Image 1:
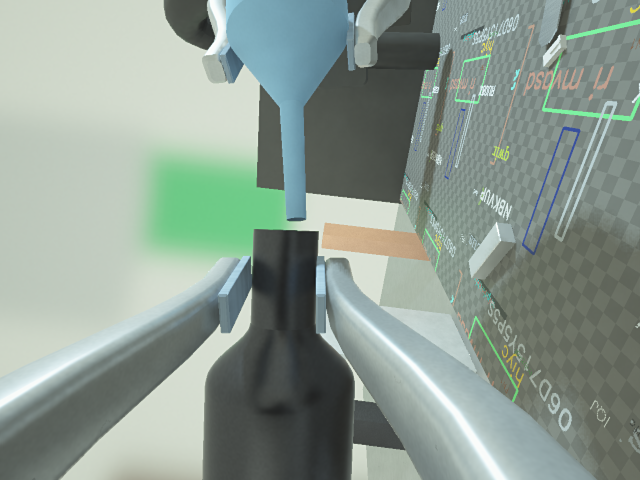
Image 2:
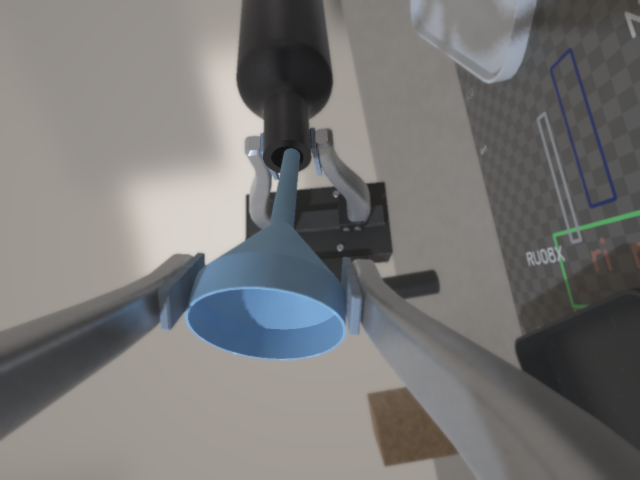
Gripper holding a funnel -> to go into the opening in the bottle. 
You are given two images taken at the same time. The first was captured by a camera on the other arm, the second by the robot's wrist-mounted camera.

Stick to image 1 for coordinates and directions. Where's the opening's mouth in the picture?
(286, 230)

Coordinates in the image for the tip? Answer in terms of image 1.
(296, 219)

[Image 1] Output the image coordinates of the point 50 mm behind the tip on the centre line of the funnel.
(290, 79)

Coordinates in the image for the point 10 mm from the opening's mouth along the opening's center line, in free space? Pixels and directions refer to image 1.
(287, 198)

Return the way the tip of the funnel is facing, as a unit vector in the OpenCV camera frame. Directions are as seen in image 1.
[0.05, 0.99, -0.15]

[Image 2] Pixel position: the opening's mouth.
(287, 157)

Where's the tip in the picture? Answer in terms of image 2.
(291, 155)

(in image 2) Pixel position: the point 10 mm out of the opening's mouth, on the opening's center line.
(288, 176)

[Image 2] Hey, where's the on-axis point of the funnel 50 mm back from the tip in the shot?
(277, 253)

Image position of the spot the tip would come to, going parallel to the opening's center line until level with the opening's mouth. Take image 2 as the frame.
(291, 148)

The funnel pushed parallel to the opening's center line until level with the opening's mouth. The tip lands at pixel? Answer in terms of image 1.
(296, 230)

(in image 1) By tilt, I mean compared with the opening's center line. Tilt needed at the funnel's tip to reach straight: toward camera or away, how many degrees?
Away, 11°

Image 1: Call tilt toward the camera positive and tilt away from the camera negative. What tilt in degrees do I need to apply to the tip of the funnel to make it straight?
-11°

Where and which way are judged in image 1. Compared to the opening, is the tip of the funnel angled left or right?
Right.

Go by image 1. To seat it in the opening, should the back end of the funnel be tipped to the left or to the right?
right

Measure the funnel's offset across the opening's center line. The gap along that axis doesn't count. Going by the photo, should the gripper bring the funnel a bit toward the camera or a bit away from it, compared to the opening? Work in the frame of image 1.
A bit toward the camera, 4.8 mm.

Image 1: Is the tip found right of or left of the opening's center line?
right

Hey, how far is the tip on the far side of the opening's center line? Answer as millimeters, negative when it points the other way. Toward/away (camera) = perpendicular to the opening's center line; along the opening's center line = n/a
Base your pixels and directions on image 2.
-5.4
